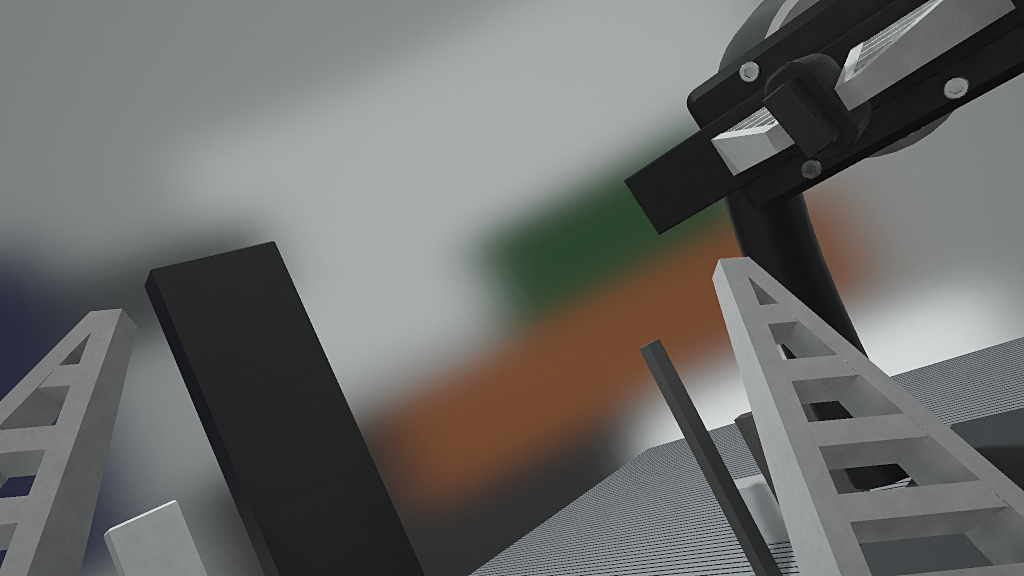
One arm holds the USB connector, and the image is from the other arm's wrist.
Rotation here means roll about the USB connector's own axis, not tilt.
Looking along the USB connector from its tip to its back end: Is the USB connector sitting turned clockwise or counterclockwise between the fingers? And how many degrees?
Counterclockwise, 7°

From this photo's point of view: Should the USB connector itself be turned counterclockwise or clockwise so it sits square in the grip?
Clockwise
